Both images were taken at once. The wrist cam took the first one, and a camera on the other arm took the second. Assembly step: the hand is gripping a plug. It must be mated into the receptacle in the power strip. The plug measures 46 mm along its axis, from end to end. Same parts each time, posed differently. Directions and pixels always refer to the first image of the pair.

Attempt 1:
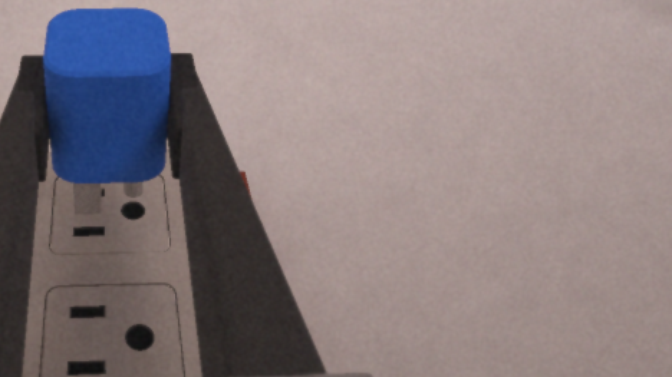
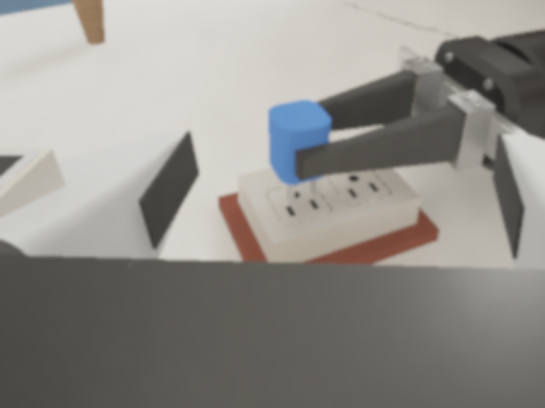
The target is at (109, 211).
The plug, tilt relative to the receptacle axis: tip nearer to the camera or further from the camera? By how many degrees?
0°
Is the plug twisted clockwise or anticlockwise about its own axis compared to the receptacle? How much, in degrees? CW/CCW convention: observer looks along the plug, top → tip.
0°
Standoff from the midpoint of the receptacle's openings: 0.66 cm

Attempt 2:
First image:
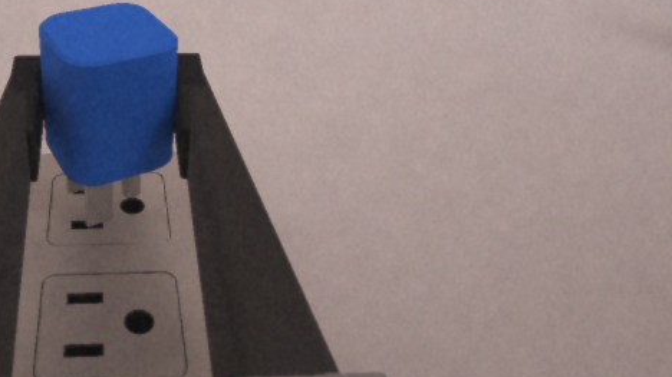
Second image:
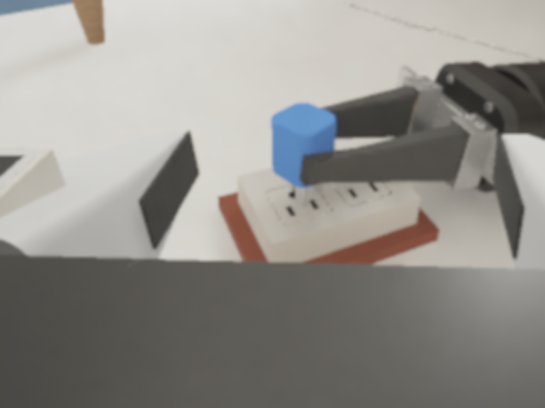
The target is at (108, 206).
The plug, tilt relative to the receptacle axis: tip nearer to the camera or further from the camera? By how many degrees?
0°
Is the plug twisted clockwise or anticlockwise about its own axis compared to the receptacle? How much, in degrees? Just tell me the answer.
Anticlockwise, 23°
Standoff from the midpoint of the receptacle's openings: 0.42 cm

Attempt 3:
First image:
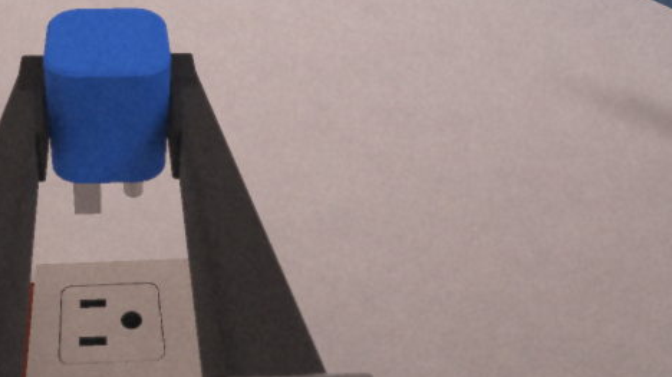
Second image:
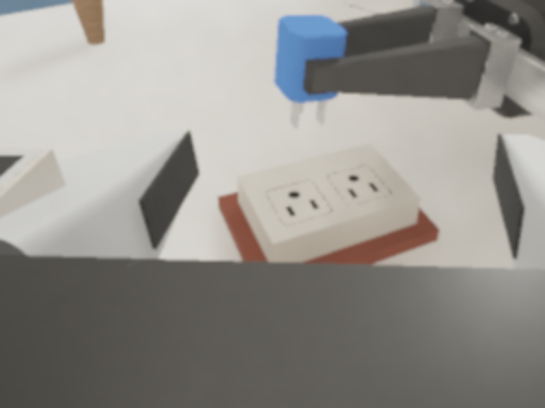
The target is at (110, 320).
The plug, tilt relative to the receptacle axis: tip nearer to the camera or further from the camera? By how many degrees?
Further, 5°
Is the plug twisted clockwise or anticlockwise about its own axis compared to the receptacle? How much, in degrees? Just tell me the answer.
Clockwise, 1°
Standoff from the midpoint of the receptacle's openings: 4.96 cm

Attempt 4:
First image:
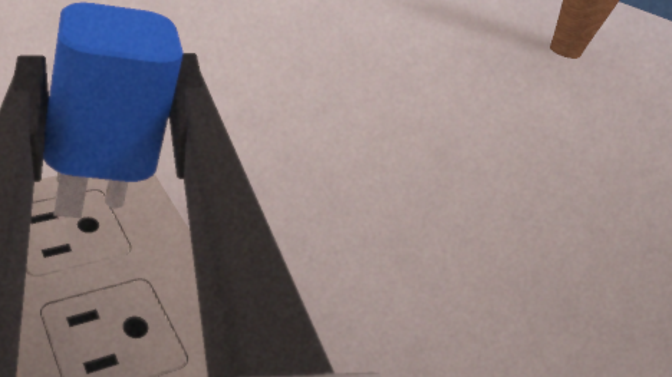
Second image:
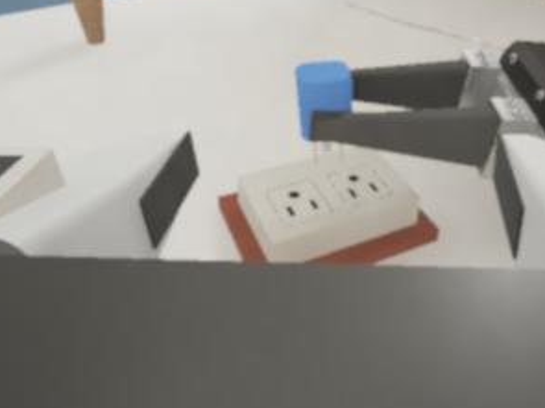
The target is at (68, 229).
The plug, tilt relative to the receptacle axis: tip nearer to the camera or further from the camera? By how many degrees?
Nearer, 5°
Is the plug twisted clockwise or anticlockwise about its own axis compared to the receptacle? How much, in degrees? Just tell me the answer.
Clockwise, 20°
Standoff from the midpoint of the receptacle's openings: 2.46 cm

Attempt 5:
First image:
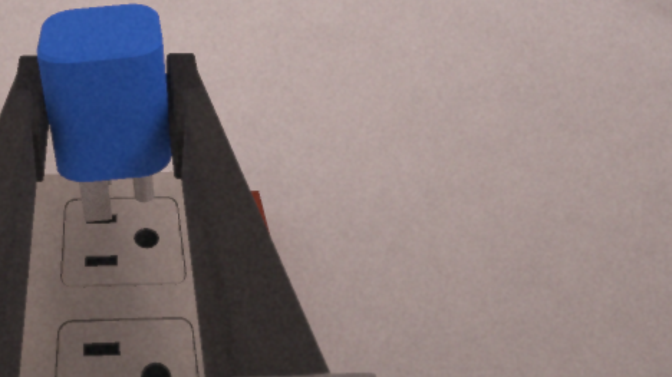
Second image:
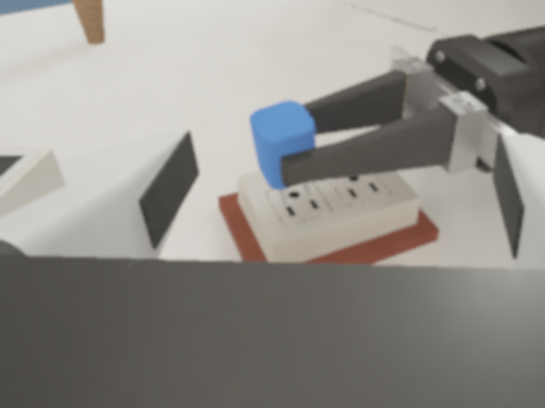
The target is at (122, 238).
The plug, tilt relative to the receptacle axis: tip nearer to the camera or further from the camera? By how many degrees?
Nearer, 8°
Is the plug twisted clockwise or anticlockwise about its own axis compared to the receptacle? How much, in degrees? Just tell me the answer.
0°
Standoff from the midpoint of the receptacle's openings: 0.94 cm
